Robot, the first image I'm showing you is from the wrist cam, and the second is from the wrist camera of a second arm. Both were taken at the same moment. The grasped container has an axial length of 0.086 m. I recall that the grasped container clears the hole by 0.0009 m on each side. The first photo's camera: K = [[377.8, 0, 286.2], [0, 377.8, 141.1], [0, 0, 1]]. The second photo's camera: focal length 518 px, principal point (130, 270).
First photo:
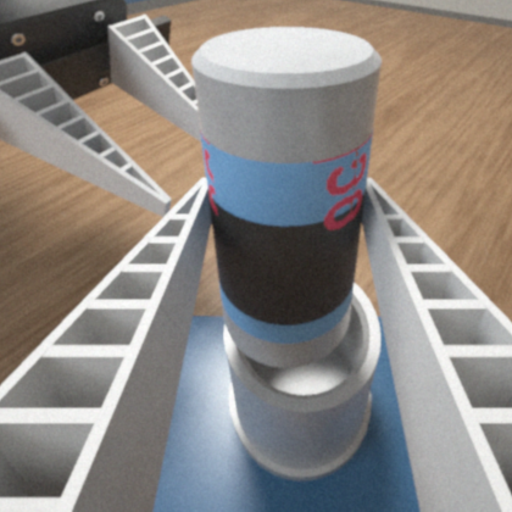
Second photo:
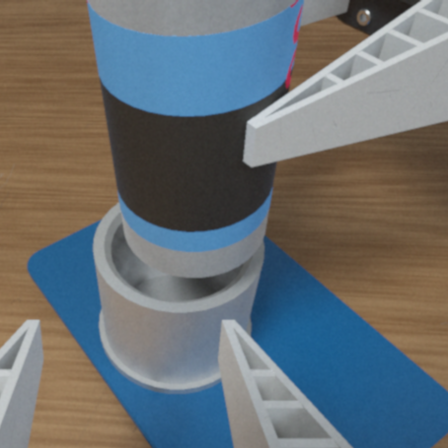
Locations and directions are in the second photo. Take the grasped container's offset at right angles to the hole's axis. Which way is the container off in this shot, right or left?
It's off to the right.
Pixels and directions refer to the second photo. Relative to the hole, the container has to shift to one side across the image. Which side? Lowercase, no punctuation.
left
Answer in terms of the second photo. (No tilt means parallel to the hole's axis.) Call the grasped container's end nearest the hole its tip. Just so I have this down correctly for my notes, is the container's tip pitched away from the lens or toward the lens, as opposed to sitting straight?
Away
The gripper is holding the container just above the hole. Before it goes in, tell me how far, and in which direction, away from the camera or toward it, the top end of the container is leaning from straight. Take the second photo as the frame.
2 degrees, toward the camera
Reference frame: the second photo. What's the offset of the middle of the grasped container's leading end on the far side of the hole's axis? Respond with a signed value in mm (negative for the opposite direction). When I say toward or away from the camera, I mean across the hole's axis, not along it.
-3.1
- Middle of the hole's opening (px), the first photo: (301, 324)
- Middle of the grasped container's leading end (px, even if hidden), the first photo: (286, 308)
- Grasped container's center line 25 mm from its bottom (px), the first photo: (286, 252)
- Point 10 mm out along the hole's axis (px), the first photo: (302, 306)
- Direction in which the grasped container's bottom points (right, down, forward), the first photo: [0.00, 0.87, 0.48]
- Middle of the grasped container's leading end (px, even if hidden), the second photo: (193, 225)
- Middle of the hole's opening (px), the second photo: (177, 242)
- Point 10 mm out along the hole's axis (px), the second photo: (178, 219)
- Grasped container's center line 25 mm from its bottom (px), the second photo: (193, 159)
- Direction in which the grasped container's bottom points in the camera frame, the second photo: [0.10, 0.60, 0.79]
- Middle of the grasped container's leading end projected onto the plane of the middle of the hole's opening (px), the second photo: (191, 250)
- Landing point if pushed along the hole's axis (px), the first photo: (286, 328)
